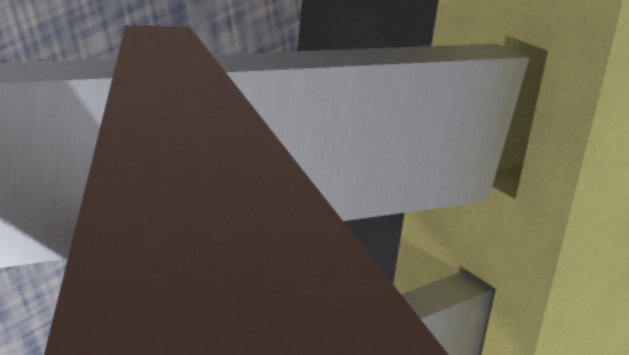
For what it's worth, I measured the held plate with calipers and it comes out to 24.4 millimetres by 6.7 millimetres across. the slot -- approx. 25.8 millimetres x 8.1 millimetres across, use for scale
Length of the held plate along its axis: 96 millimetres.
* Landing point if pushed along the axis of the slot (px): (509, 118)
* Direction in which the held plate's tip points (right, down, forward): [0.90, -0.07, 0.43]
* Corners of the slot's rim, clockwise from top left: (505, 34), (548, 50), (515, 199), (476, 178)
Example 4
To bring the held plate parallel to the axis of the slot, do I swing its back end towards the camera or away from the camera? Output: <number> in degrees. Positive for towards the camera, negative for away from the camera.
0
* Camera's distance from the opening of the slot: 16.1 cm
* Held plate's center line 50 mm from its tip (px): (221, 147)
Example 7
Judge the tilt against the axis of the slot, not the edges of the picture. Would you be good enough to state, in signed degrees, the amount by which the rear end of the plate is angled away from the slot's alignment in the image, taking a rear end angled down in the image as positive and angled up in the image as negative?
-8°
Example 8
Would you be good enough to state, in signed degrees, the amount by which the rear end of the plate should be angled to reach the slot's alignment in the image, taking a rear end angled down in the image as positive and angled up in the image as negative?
+8°
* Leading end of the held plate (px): (493, 123)
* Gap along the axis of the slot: 3.8 mm
